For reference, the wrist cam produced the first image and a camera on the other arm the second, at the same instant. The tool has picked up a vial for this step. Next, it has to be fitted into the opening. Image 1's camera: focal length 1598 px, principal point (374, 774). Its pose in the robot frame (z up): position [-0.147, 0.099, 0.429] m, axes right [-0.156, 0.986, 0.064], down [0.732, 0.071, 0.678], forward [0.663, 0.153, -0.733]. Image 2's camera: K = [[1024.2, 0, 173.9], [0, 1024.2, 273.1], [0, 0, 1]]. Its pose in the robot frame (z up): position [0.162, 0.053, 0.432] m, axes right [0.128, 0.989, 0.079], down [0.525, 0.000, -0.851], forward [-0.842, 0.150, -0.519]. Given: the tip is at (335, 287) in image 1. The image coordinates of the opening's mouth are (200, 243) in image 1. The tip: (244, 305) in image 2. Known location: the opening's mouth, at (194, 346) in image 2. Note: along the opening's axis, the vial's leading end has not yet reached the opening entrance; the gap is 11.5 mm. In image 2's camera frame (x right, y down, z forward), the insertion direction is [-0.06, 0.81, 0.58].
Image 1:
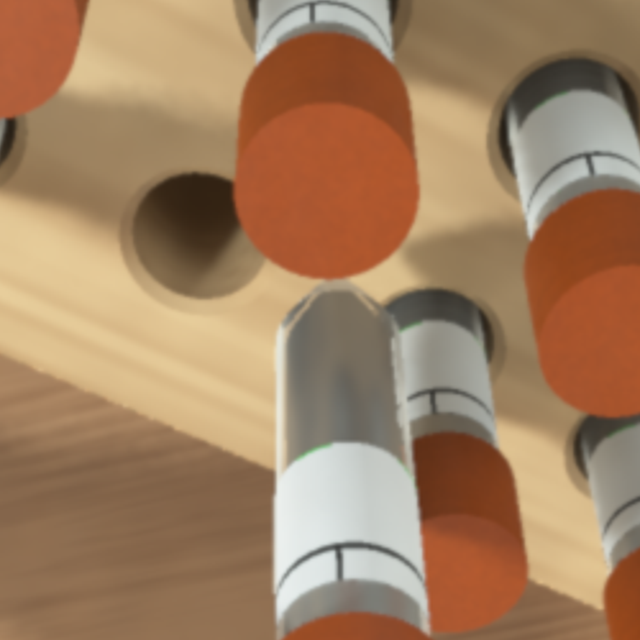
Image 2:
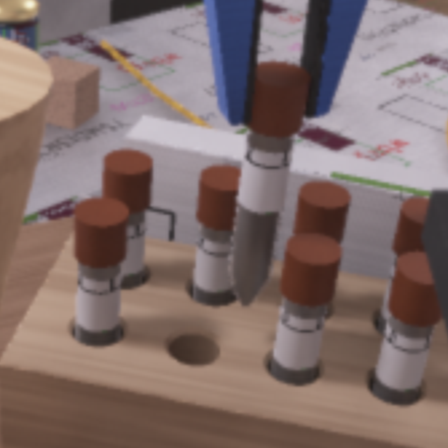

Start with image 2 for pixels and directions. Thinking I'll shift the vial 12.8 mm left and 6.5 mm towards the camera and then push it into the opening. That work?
Yes. It's already straight, so go ahead.

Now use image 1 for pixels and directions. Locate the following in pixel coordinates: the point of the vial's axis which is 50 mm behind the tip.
(352, 614)

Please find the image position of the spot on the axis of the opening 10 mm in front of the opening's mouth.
(196, 291)

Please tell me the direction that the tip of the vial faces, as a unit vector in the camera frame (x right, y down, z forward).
[-0.04, -0.73, 0.68]

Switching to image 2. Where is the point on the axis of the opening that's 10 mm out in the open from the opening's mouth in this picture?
(197, 318)

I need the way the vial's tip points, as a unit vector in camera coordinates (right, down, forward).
[-0.08, 0.81, 0.59]

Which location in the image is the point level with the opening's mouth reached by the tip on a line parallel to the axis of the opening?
(240, 337)

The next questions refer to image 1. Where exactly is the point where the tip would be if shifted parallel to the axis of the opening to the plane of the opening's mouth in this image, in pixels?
(334, 231)
